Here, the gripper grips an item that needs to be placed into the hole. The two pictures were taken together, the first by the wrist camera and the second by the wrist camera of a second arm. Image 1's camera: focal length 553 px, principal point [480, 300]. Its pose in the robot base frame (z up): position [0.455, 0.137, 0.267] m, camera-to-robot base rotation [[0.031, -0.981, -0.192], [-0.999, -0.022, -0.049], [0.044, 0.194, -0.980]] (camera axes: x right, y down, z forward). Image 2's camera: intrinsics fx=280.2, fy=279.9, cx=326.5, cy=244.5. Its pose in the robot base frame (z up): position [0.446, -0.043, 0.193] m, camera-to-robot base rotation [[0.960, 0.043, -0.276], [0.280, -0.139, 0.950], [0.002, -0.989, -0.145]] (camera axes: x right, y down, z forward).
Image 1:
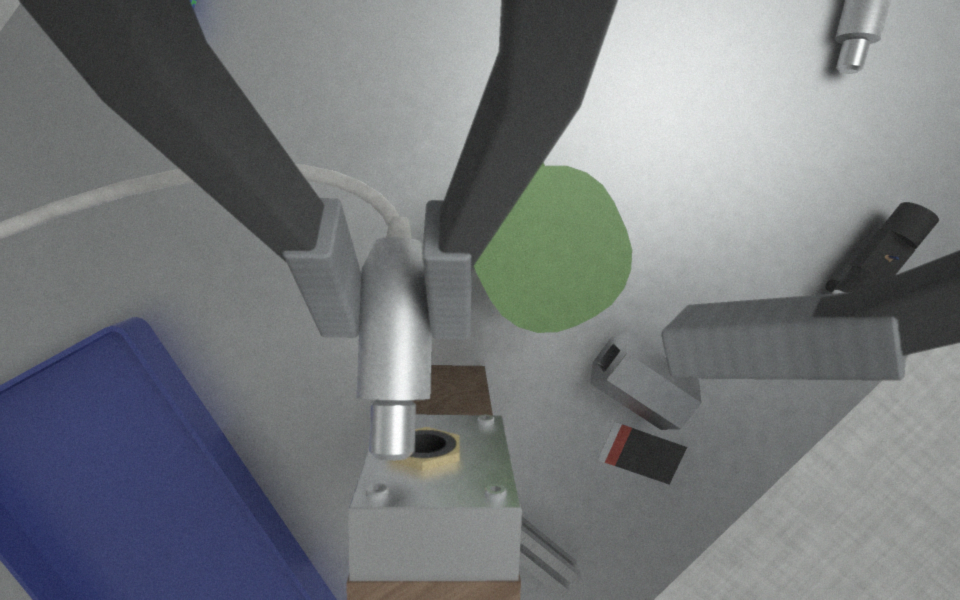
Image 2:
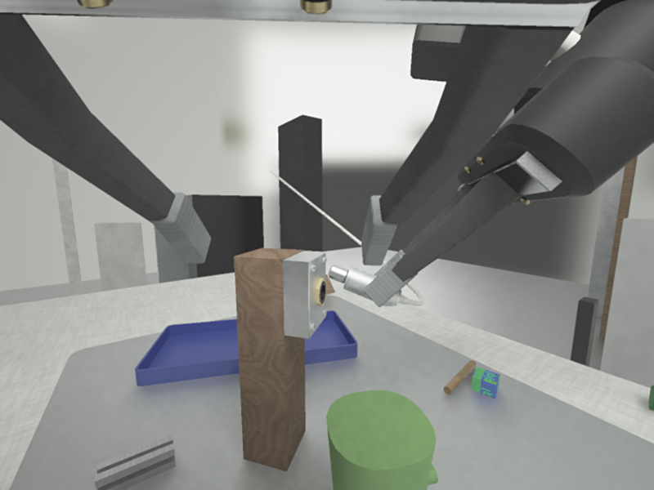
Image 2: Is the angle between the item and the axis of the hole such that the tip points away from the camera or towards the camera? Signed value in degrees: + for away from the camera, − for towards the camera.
-5
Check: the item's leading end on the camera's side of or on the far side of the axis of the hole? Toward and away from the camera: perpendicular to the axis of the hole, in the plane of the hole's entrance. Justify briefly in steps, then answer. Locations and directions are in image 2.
Image 2: tip at [330, 270], hole at [322, 292]
Image 1: tip at [391, 457], hole at [424, 443]
Let g be the gap along the axis, d the offset away from image 2's camera, and s the offset downward in image 2
s ≈ -16.2 mm
In image 2 it looks 3.8 mm out along the axis: 0.96 g + 0.28 d + 0.01 s = 3.8
In image 1 it looks -7.8 mm across the axis (right is positive): -0.94 d + 0.33 s = -7.8
Solving: g = 3.4 mm, d = 2.6 mm
=> Far side
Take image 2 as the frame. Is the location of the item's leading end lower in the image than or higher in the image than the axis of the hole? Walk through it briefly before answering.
Tip at [330, 270], hole at [322, 292]
Gap along the axis ≈ 3.4 mm
Pushed straight in, it lands at [325, 270]
Its miss has a component of 22.5 px up in the image
Scale that way ≈ 1.38 px/mm
Offset = 22.5 / 1.38 = 16.3 mm
=> Higher
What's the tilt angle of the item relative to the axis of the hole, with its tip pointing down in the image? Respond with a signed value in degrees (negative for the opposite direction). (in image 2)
-17
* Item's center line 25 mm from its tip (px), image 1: [395, 351]
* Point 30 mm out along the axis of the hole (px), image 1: [426, 333]
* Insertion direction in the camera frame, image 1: [-0.03, 0.98, 0.19]
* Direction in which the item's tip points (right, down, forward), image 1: [-0.01, 0.99, -0.12]
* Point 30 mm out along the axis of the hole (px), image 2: [364, 296]
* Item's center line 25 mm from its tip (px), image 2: [362, 283]
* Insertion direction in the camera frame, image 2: [-0.96, -0.04, 0.28]
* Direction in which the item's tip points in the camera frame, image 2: [-0.91, -0.35, 0.21]
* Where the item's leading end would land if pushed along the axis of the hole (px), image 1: [391, 470]
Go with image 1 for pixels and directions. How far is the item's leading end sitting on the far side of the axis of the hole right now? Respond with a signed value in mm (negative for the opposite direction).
-14.2
